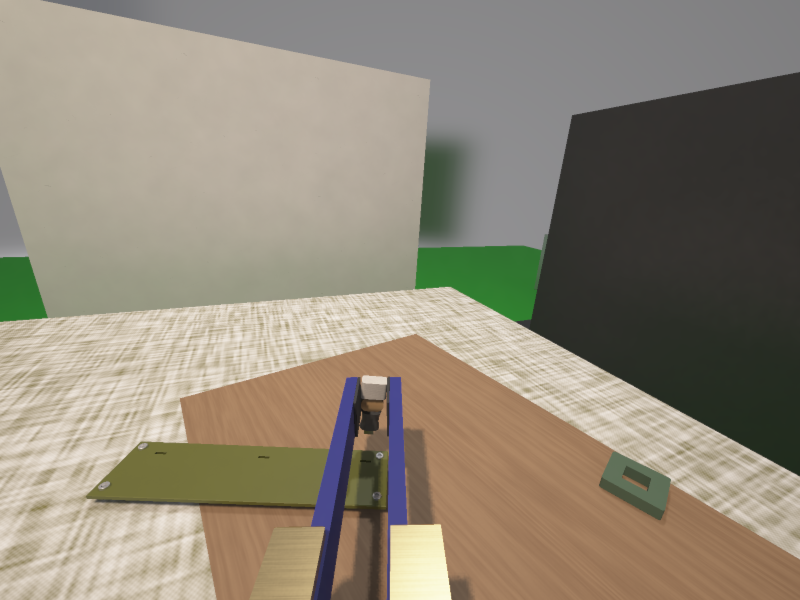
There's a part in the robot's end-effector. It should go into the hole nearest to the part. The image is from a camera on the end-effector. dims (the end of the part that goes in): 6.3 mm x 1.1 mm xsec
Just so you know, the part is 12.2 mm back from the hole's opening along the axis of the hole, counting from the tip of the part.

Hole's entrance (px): x=365, y=461
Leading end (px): x=368, y=433
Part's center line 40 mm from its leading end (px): x=374, y=381
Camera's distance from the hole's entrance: 23.4 cm
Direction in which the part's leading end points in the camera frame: [-0.13, 0.94, 0.32]
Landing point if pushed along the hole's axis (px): x=368, y=448
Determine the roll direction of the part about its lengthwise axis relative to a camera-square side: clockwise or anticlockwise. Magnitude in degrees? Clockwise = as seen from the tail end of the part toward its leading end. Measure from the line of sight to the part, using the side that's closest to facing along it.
Hard to tell from this view: probably between 10 degrees clockwise and 21 degrees anticlockwise. I'd look again from closer, or from another side.
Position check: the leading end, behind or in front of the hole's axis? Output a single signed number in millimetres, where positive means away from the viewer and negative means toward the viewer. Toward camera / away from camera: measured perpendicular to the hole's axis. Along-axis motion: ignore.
10.4
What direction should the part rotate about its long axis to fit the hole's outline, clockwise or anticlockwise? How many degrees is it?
Can't tell exactly from this view: probably between 28 degrees clockwise and 2 degrees anticlockwise. A closer look or another angle would help.
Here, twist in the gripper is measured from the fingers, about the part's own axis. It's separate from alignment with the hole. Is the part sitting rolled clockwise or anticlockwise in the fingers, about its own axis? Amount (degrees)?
Unclear from this view: somewhere between 14 degrees clockwise and 16 degrees anticlockwise. A closer look or another angle would help.
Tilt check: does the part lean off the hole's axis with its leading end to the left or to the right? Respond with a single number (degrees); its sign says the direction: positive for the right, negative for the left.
-4
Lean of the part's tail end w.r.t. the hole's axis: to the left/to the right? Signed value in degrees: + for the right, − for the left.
4
